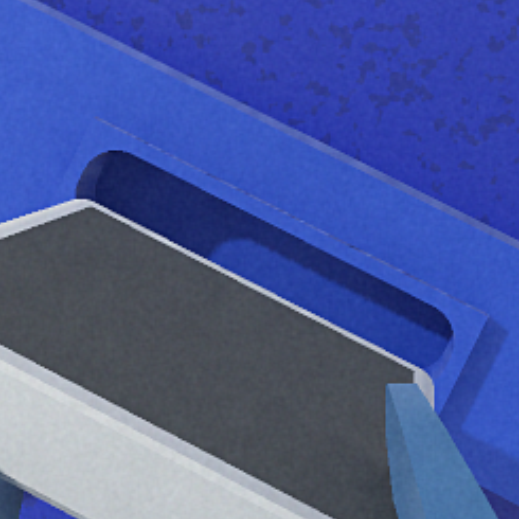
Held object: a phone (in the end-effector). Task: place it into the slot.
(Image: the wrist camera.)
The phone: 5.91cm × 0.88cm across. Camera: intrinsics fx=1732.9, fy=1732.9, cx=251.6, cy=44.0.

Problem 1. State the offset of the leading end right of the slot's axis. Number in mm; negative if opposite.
-1
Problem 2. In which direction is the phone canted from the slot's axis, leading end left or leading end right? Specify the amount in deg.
0 degrees
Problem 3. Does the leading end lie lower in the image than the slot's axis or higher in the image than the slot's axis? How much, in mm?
lower, 4 mm
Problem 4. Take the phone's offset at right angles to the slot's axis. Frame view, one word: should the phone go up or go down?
up
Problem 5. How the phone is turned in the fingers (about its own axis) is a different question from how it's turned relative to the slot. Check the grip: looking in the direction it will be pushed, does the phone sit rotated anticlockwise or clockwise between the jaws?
It sits rotated clockwise between the jaws.
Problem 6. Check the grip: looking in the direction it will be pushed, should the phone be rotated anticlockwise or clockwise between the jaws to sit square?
It should be rotated anticlockwise between the jaws.
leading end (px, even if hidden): (241, 311)
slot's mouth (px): (262, 267)
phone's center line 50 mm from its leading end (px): (192, 369)
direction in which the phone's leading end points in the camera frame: [0.10, 0.02, 0.99]
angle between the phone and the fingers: 16 degrees
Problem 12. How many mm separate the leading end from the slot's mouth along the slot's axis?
Hard to tell when looking along the axis: about 18 to 46 mm. A side view would help.
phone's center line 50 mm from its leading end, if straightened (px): (192, 368)
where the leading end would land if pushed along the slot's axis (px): (257, 292)
